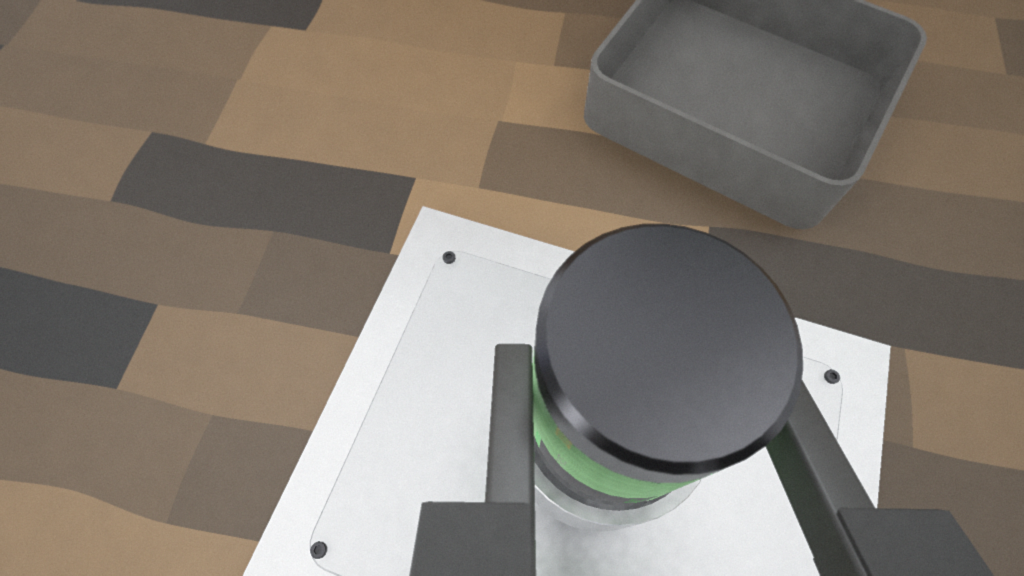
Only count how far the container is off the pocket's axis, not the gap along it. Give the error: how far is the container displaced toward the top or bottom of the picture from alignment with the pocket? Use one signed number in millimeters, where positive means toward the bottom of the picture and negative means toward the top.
+1.8 mm
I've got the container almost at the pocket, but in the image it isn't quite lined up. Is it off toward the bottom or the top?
bottom
